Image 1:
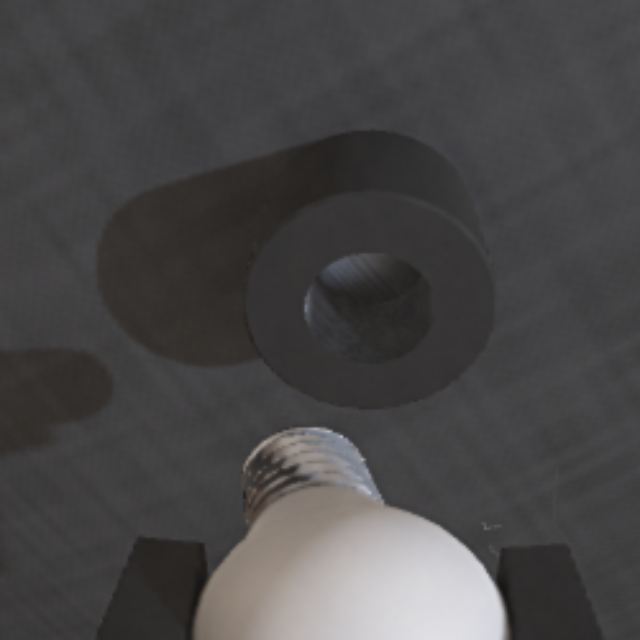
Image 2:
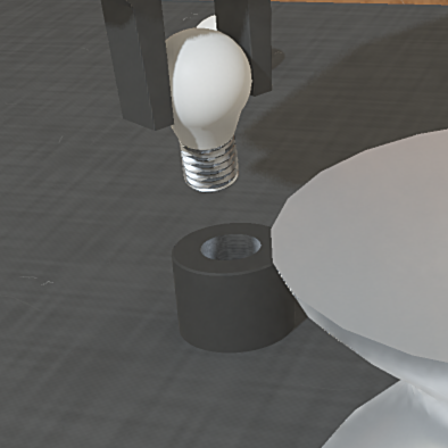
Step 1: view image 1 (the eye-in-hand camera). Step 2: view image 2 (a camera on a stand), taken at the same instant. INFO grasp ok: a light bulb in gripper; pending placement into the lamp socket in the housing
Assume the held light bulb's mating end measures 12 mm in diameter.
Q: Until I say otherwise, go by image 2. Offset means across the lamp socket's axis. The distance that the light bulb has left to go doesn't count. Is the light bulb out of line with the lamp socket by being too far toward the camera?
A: No

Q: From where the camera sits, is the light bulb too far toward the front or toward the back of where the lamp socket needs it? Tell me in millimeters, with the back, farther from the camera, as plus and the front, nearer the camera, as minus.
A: +13.7 mm

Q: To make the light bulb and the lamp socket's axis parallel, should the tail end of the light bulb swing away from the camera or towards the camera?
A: away

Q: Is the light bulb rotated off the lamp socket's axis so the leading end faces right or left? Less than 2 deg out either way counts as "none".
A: none
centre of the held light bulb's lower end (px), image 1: [303, 478]
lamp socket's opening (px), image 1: [370, 310]
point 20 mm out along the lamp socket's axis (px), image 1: [371, 440]
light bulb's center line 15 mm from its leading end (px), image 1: [328, 567]
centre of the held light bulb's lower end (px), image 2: [211, 176]
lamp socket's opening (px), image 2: [230, 247]
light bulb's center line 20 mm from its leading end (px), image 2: [202, 100]
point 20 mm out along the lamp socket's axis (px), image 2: [222, 157]
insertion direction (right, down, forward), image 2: [0.08, 0.93, 0.36]
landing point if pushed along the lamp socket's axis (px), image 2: [215, 221]
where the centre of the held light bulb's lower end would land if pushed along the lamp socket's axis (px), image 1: [309, 412]

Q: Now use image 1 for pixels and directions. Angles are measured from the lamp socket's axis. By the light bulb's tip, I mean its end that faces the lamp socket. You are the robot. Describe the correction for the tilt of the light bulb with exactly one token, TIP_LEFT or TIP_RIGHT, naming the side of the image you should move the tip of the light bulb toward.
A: TIP_RIGHT

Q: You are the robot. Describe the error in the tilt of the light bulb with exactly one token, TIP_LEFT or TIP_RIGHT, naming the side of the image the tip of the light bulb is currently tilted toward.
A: TIP_LEFT

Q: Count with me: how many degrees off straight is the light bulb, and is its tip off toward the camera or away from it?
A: 13 degrees, away from the camera.

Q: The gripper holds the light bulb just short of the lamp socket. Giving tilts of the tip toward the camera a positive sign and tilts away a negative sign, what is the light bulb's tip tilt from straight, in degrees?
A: -13°
